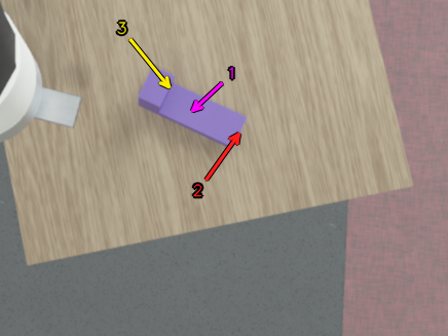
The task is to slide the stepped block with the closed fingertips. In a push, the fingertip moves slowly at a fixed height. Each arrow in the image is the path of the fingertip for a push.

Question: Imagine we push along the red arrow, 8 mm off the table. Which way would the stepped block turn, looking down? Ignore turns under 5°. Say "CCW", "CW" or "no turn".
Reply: CCW
